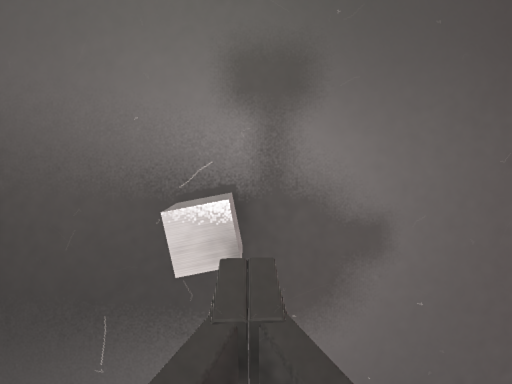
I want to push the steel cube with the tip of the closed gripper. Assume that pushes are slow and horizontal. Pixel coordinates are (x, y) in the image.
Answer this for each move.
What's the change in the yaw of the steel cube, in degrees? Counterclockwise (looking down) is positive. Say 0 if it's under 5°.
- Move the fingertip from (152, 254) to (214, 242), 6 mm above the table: 23
